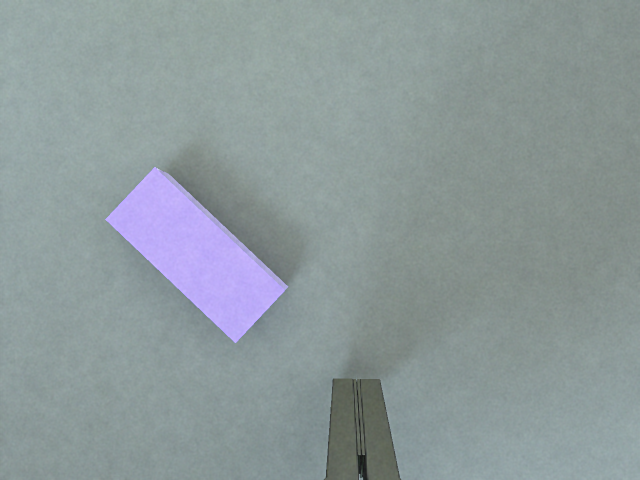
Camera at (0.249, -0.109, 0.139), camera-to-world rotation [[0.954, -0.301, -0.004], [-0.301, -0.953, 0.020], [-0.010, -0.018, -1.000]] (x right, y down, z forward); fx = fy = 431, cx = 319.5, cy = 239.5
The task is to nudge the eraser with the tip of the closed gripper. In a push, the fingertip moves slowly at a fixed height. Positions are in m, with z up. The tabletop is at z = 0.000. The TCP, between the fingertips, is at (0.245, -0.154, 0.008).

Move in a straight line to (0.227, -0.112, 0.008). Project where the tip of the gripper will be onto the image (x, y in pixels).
(259, 278)

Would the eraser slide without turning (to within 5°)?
No.

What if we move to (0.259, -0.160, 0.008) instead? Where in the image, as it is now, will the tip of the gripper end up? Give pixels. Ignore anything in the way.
(406, 396)

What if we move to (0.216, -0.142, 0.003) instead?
(256, 378)

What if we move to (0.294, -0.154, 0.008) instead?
(508, 342)

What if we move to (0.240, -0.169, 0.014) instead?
(356, 454)
